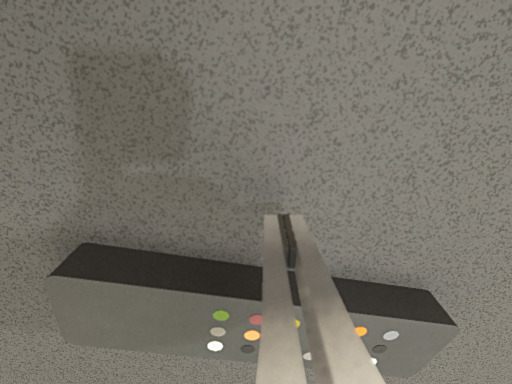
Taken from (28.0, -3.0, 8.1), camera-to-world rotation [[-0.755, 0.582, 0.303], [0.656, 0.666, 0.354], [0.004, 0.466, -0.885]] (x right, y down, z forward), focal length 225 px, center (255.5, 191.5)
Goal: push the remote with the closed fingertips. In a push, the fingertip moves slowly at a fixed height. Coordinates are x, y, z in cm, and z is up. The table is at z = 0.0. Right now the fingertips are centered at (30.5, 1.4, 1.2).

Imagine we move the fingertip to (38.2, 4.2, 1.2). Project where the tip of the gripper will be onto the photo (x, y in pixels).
(198, 334)

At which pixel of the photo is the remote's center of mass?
(260, 316)

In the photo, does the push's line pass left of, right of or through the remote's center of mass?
Left of it

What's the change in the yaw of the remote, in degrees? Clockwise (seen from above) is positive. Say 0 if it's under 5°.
-28

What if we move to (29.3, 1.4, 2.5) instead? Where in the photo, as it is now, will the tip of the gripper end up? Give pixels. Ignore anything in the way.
(317, 225)

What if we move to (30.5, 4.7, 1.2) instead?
(329, 269)

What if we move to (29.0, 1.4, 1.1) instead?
(314, 197)
